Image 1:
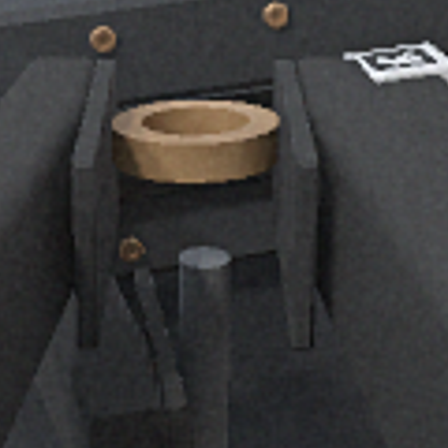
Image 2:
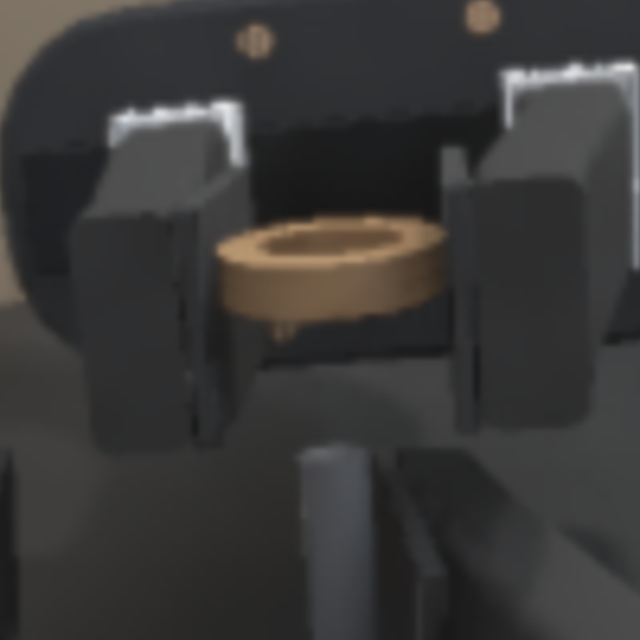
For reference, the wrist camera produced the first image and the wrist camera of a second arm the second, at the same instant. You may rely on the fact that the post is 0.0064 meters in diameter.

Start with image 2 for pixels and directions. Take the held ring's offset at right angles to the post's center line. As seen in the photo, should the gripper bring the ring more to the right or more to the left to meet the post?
It should bring it more to the left.
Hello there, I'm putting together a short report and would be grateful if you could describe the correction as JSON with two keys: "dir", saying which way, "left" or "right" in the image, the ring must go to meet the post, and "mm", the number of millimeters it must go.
{"dir": "left", "mm": 1.2}
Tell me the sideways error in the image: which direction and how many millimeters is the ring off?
Right, 1.2 mm
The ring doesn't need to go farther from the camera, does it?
No, it doesn't.
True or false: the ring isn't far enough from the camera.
False
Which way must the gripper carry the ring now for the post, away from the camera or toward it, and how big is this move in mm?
Toward the camera, 2.5 mm.
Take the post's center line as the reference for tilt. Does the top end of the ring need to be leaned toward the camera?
No
